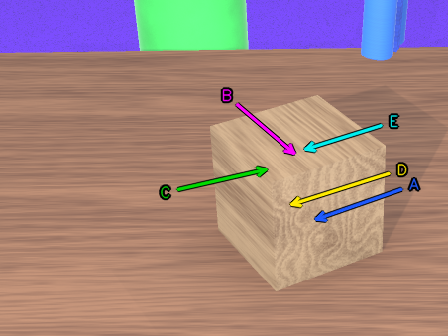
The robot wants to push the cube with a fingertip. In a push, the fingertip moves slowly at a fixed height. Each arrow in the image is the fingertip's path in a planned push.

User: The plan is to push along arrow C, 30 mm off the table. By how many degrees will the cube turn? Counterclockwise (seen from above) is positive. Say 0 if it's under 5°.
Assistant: -34

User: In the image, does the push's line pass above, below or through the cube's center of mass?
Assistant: Above it

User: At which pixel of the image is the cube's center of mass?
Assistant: [297, 189]

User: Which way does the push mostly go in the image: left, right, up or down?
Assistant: right
